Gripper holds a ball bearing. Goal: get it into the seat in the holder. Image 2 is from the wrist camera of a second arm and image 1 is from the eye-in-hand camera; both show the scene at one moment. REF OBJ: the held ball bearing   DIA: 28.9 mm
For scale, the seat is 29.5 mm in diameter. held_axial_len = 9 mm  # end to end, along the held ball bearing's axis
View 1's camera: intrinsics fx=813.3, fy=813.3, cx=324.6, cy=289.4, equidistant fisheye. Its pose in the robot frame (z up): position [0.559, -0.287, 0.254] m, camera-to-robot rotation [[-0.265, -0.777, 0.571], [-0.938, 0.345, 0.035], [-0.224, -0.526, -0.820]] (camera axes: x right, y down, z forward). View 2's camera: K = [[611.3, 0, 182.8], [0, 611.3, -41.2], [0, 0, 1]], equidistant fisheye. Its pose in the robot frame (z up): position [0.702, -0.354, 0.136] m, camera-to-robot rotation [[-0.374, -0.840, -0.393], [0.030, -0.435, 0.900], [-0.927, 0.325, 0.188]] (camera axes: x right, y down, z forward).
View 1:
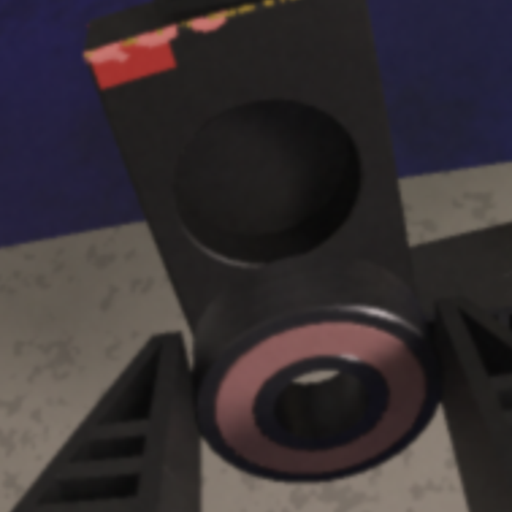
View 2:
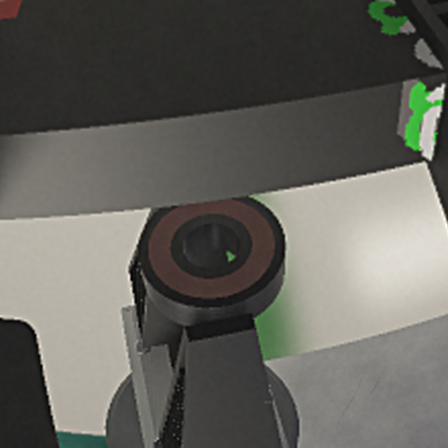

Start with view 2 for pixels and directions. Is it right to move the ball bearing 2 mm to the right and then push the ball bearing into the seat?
Not yet. That move goes the wrong way. Swing the ball bearing's tail end 3° toward the viewer, pivoting on its leading end. Move the ball bearing 2 mm to the left. Then guide it straight in.
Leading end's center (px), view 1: [310, 350]
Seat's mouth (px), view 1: [269, 188]
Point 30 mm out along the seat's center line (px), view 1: [302, 309]
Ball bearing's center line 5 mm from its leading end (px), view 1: [316, 378]
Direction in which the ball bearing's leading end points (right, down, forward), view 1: [-0.15, -0.61, 0.78]
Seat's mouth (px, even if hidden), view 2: [180, 111]
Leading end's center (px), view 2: [211, 245]
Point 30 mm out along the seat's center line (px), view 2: [198, 230]
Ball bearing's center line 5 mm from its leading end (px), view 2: [212, 258]
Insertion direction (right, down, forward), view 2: [-0.11, -0.90, -0.43]
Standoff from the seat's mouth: 36 mm
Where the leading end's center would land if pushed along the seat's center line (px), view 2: [192, 108]
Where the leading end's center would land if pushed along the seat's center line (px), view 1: [269, 199]
